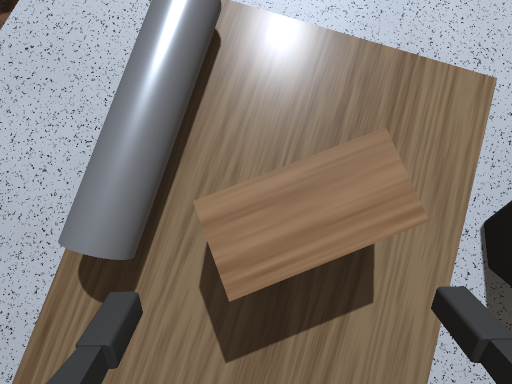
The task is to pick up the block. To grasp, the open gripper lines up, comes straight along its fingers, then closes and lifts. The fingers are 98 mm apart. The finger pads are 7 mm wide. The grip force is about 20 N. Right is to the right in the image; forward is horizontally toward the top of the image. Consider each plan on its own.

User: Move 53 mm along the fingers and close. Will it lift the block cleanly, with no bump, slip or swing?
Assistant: No

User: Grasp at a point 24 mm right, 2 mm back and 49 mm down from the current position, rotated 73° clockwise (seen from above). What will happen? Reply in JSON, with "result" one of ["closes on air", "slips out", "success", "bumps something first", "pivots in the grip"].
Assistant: {"result": "bumps something first"}

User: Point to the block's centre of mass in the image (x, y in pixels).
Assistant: (300, 213)

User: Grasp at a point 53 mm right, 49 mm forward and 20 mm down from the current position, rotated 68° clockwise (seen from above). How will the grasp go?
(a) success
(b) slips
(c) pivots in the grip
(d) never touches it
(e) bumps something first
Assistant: d

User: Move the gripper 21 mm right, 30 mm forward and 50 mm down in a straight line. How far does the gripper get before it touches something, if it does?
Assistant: About 46 mm

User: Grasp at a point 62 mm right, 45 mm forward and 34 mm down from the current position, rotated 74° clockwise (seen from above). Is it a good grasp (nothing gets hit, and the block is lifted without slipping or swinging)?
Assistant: Yes

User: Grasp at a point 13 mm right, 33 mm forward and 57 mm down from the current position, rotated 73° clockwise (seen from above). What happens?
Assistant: It's held firmly, and lifts cleanly.

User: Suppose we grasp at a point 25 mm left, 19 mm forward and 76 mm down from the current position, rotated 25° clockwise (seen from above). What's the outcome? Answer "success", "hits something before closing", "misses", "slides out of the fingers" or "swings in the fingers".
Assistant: hits something before closing
